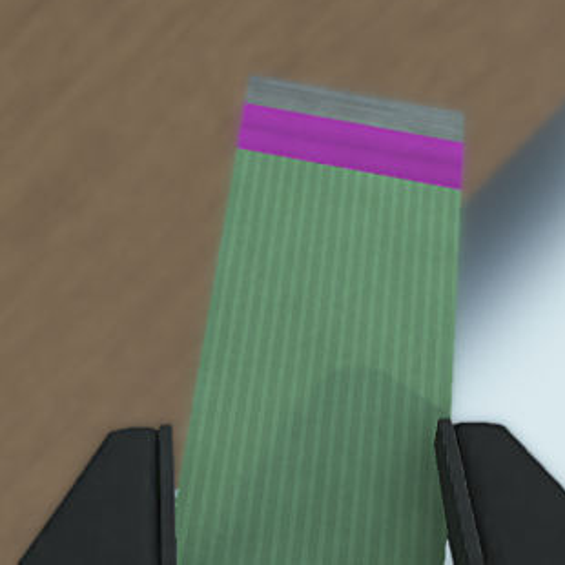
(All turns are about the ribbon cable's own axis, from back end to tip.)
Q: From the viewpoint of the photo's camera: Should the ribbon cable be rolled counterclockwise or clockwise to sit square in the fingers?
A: Counterclockwise
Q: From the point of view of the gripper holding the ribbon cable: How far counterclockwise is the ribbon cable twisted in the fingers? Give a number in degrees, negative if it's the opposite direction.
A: -6
